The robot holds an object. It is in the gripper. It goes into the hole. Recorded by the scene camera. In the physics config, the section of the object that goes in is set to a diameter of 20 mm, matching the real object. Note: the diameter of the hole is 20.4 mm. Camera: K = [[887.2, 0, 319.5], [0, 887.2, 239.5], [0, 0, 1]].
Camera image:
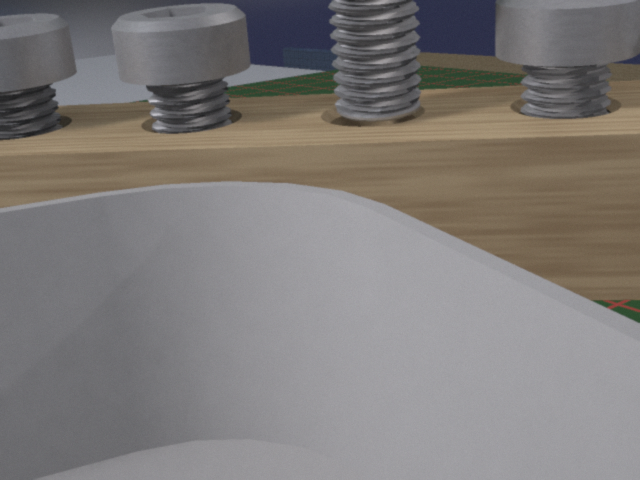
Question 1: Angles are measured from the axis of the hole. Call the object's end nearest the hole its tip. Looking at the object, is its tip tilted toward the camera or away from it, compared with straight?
away
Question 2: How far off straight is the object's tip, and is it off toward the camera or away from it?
4°, away from the camera
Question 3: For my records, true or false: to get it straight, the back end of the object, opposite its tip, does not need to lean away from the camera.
False
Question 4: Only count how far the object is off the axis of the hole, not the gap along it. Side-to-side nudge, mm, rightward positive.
-1 mm
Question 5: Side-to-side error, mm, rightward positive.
1 mm
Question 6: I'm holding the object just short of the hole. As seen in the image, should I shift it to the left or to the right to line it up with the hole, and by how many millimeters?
To the left, 1 mm
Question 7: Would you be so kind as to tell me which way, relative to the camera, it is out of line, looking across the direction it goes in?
Toward the camera
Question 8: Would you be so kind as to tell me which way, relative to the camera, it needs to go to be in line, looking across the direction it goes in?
Away from the camera
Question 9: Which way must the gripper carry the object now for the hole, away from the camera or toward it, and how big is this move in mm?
Away from the camera, 4 mm.
